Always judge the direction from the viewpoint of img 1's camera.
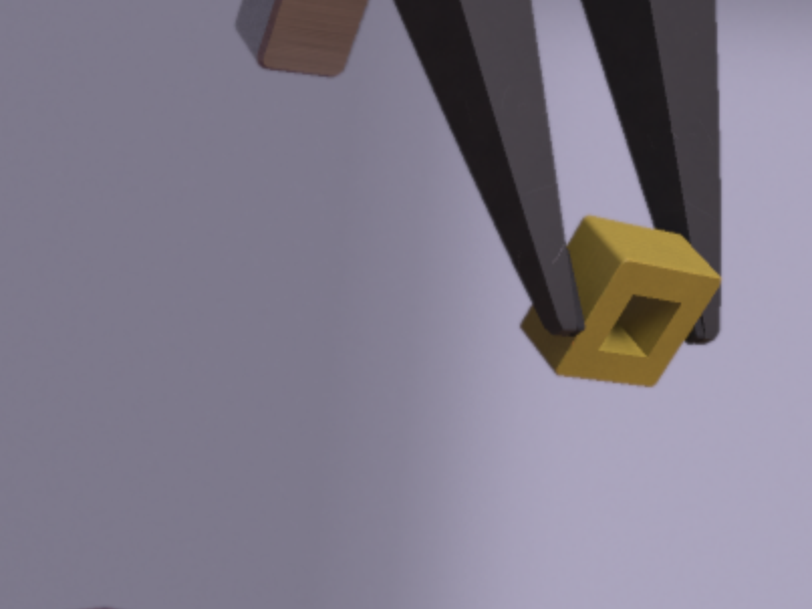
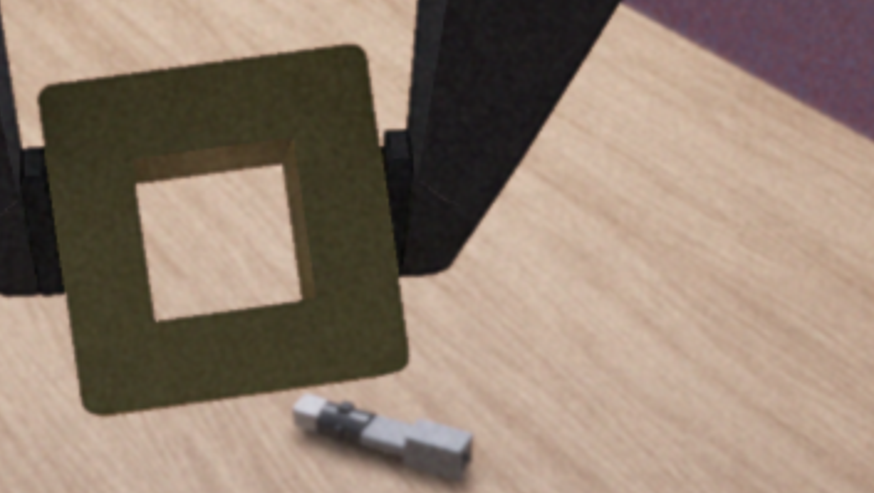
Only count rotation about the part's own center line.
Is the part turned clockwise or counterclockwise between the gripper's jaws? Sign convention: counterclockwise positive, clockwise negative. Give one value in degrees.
-5
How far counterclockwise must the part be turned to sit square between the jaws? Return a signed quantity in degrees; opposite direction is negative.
5
